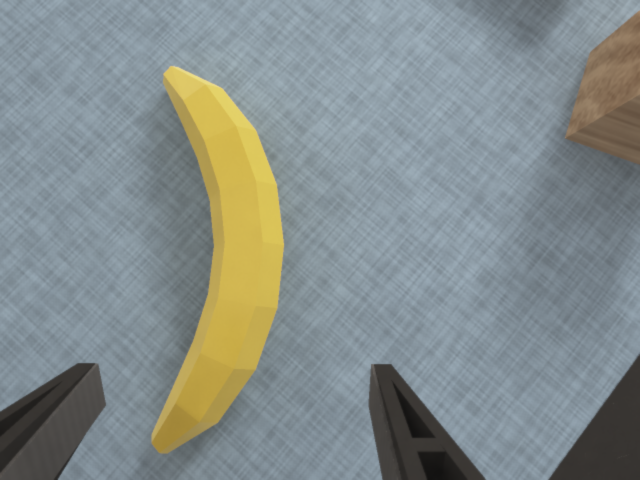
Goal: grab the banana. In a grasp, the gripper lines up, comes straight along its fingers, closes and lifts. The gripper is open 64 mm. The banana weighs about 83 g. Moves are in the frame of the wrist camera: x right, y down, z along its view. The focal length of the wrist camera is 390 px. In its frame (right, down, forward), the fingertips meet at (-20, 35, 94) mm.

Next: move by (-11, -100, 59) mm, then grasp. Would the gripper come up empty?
Yes
